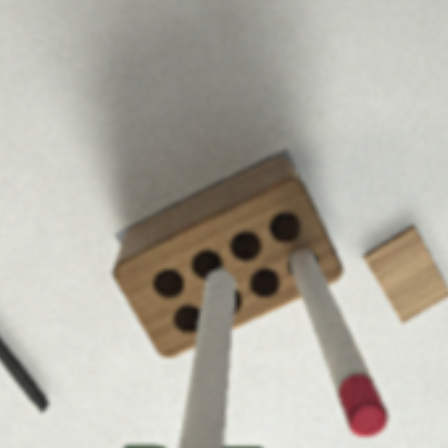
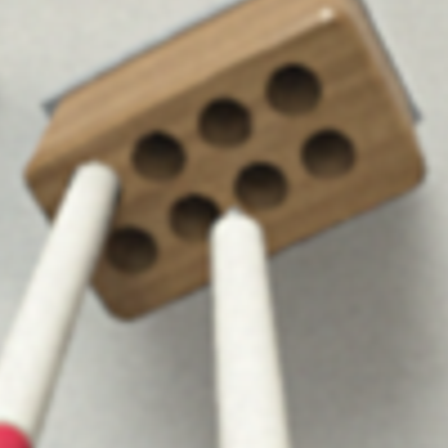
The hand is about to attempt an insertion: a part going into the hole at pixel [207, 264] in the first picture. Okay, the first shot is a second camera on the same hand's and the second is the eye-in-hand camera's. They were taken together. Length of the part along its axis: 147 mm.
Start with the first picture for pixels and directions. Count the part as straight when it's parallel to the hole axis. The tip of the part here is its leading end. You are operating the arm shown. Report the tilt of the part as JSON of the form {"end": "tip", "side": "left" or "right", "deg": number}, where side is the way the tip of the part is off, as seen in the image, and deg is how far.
{"end": "tip", "side": "right", "deg": 3.9}

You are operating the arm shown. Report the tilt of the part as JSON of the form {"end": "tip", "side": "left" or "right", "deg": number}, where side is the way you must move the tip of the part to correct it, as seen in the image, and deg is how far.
{"end": "tip", "side": "left", "deg": 3.9}

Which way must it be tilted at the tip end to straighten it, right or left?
left

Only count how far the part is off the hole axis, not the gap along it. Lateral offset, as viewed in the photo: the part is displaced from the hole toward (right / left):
Right

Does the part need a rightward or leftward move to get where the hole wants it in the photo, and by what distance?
Leftward, 5.1 mm
